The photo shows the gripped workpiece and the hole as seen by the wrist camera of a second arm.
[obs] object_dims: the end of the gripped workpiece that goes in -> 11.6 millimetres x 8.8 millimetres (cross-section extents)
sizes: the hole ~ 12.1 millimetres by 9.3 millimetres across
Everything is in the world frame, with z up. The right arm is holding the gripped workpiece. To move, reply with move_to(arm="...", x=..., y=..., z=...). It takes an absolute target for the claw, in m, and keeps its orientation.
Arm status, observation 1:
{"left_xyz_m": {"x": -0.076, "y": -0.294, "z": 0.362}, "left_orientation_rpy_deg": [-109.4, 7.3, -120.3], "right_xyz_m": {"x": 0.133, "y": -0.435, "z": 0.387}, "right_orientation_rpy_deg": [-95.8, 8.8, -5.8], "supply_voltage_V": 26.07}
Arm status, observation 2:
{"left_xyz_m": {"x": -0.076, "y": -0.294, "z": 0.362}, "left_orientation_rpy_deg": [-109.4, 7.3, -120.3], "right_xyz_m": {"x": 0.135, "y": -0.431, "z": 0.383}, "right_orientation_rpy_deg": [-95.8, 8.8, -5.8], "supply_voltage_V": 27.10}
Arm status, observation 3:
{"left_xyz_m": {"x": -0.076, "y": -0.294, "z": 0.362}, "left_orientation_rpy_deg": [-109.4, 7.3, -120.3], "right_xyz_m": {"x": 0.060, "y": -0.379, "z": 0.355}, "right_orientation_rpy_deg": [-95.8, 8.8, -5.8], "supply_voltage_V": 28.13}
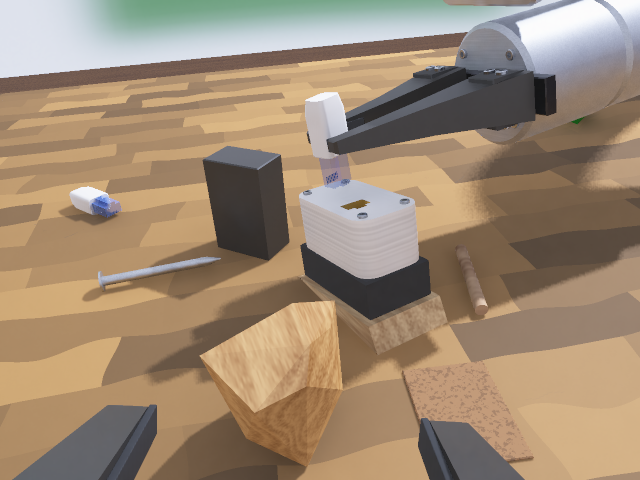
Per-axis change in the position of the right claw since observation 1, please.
{"x": -0.073, "y": 0.056, "z": -0.032}
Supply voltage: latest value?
28.13 V
